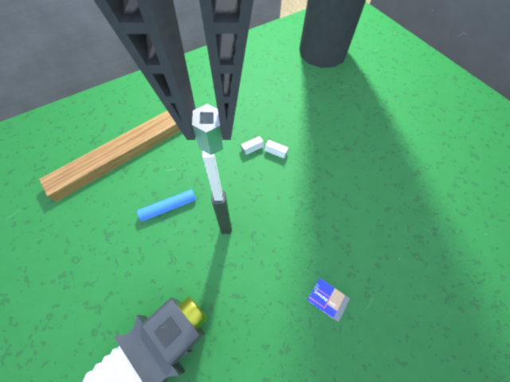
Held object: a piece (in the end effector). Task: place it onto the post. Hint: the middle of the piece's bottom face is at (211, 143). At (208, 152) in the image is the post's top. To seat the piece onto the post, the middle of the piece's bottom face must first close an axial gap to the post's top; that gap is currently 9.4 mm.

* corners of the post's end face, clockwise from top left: (202, 148), (213, 148), (213, 156), (202, 157)
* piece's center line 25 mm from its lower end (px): (206, 118)
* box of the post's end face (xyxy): [202, 148, 213, 157]
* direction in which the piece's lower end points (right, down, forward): [-0.05, 0.31, 0.95]
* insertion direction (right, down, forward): [0.00, 0.46, 0.89]
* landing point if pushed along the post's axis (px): (213, 153)
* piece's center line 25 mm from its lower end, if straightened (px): (204, 111)
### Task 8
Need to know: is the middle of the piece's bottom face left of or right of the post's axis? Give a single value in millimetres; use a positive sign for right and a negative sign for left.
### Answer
3.1
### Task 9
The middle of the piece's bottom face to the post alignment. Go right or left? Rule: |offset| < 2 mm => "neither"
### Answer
left
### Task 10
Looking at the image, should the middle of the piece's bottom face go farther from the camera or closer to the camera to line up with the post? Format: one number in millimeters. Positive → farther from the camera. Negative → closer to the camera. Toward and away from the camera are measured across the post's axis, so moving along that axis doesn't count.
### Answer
1.1
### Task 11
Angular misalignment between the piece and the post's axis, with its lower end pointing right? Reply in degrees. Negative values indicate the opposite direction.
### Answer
0
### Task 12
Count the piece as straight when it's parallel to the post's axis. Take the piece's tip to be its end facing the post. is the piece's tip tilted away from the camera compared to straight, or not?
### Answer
yes
